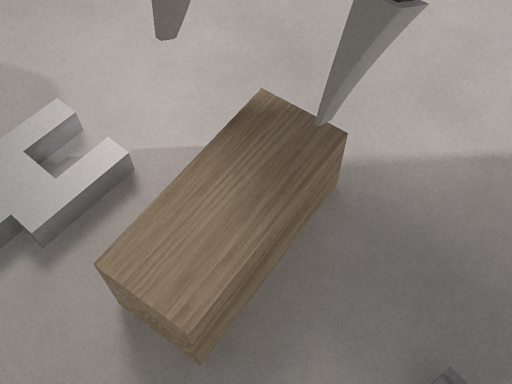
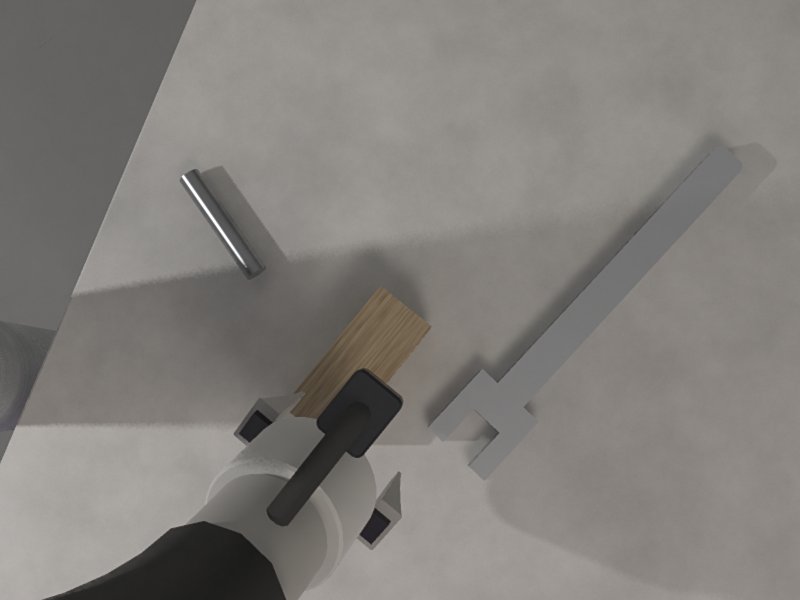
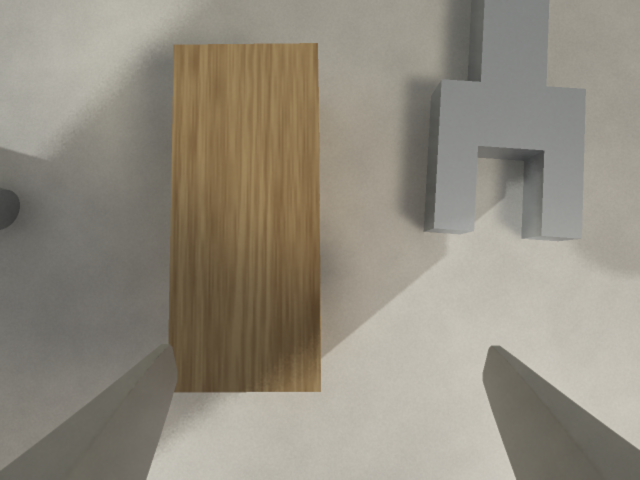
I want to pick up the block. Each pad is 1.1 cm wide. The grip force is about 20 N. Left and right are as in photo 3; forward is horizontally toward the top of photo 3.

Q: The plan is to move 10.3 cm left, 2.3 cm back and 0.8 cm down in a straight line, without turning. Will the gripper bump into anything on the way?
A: No.
